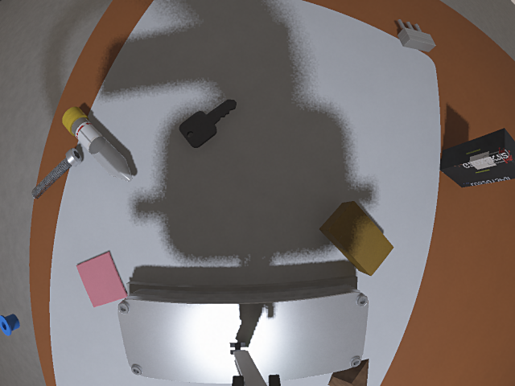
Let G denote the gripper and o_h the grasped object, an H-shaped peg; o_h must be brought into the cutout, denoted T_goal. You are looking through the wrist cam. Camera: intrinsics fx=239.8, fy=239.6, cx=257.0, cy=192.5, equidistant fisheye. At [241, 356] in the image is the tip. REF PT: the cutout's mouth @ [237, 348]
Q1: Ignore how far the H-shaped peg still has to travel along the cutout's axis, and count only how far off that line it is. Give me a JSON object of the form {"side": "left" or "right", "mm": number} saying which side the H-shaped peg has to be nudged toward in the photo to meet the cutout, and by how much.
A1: {"side": "left", "mm": 1.6}
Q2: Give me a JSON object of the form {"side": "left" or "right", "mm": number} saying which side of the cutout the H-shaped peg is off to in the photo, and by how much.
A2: {"side": "right", "mm": 1.6}
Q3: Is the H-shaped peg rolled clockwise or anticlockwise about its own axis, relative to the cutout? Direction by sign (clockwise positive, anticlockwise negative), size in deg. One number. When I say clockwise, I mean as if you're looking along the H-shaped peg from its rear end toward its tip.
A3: 0
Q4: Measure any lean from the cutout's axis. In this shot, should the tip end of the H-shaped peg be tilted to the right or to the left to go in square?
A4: It should be tilted to the right.
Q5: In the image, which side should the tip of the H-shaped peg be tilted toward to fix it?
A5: Right
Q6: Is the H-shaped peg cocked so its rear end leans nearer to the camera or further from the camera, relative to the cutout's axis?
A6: nearer
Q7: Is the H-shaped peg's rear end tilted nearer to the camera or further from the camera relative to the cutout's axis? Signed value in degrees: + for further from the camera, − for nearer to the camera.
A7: -8
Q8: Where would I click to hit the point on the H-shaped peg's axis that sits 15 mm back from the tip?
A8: [246, 370]
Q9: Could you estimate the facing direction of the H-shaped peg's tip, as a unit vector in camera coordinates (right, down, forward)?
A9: [-0.23, 0.22, 0.95]
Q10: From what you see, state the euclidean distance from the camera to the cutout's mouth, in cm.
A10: 13.5 cm
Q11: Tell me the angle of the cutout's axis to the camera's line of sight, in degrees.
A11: 32°
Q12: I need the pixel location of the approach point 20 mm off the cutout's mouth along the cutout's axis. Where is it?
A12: [237, 370]
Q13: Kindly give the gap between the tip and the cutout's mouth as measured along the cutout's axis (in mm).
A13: 7.6 mm
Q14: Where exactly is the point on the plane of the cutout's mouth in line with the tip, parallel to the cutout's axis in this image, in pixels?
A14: [240, 349]
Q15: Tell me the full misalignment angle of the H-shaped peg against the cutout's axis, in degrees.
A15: 12°
